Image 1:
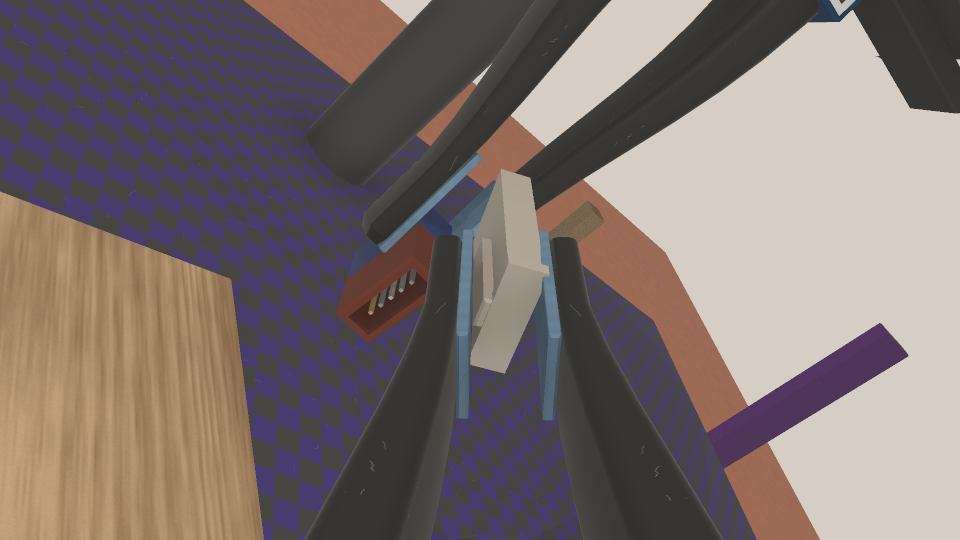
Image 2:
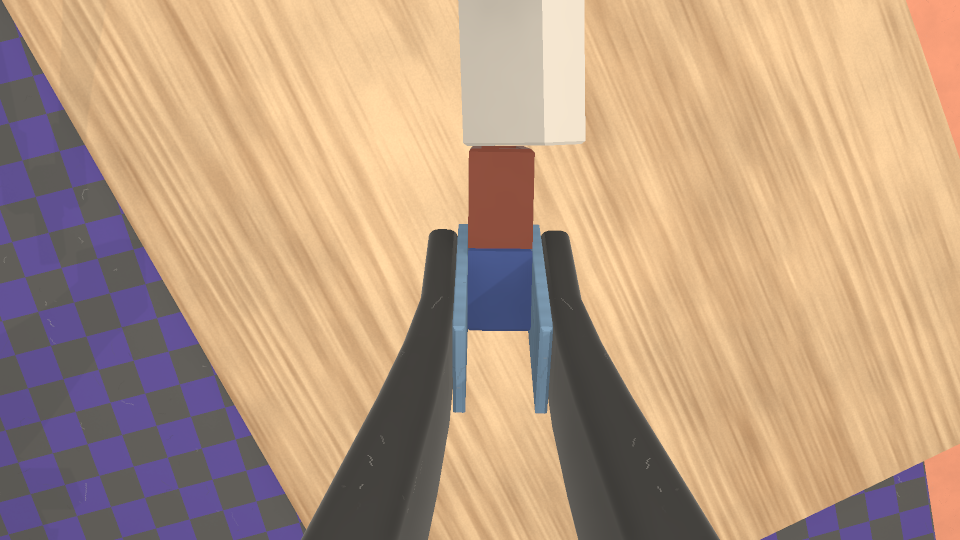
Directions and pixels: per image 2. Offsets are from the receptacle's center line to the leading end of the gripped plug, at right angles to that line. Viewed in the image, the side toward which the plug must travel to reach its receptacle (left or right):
Left

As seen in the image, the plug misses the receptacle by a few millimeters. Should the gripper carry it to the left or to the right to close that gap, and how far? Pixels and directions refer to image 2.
To the left, 2.5 mm

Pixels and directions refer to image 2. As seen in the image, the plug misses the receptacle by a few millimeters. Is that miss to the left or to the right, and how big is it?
To the right, 2.5 mm

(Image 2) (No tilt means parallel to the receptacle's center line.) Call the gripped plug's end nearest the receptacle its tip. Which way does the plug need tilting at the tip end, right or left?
Left

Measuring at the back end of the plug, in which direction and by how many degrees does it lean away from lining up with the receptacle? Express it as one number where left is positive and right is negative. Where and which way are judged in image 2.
+2.5°

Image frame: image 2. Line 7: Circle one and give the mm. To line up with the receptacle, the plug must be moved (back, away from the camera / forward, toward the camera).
Back, away from the camera, 26.1 mm
